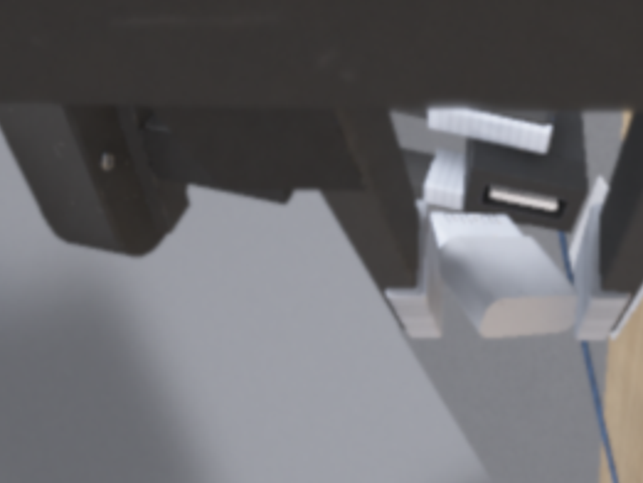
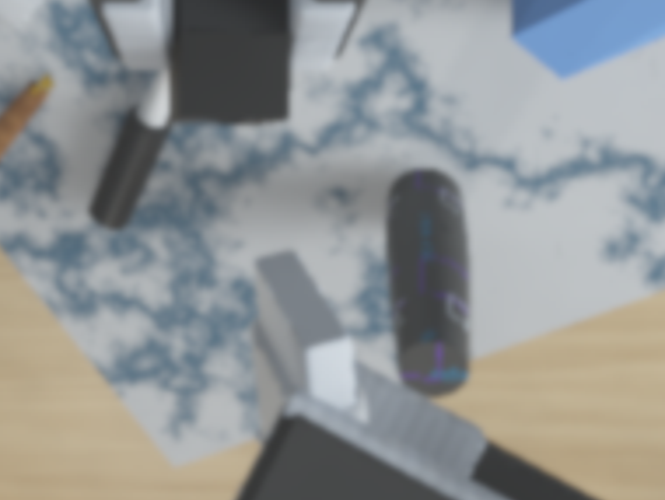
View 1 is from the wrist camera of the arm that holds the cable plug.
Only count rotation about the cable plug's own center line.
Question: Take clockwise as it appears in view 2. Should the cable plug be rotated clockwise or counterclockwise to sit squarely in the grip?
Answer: clockwise
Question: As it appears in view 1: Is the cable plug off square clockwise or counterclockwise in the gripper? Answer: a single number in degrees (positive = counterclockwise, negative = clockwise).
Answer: -21
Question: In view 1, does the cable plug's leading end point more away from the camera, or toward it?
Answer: away
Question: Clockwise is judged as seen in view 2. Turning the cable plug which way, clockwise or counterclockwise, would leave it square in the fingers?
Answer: clockwise
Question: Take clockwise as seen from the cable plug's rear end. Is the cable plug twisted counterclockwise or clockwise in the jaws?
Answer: clockwise
